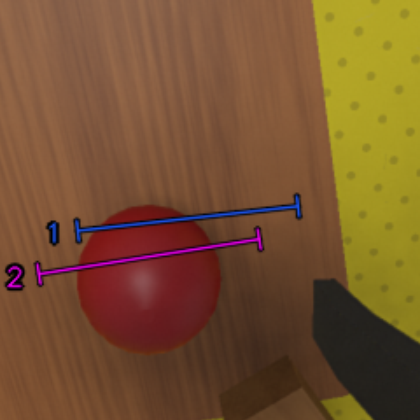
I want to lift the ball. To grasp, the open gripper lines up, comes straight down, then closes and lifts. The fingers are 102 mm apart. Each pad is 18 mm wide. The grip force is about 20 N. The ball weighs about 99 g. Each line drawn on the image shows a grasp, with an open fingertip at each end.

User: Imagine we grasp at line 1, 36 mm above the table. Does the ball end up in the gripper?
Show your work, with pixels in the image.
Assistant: Open fingertips: (77, 230) and (297, 206)
Way in: clear.
The fingers overlap it by 27 mm from their tips.
They only catch its edge, so the first finger pushes it aside.
Answer: No.
